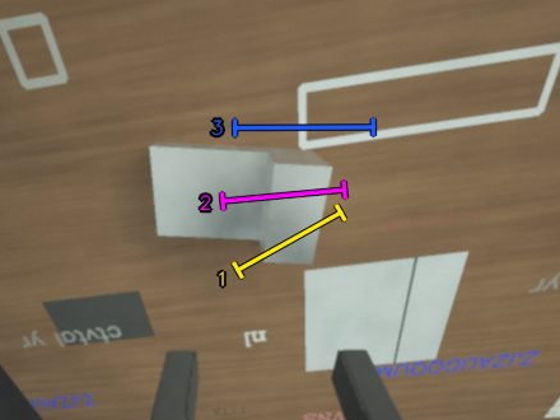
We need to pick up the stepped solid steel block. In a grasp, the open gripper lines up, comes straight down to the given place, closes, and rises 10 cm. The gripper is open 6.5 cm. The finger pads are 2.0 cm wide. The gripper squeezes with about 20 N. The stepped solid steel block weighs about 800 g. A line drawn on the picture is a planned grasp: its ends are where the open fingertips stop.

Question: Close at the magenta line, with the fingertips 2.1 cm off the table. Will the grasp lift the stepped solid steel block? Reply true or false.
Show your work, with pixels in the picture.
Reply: Open fingertips: (222, 201) and (344, 189)
Way in: clear.
The fingers overlap it by 2.5 cm from their tips.
Width at the pads: 2.7 cm
Once gripped, the pads press on it head-on.
Weight: about 800 g
Center of mass: (250, 198), 2.1 cm horizontally from the middle of where it's gripped
The pads can hold that.
Answer: true
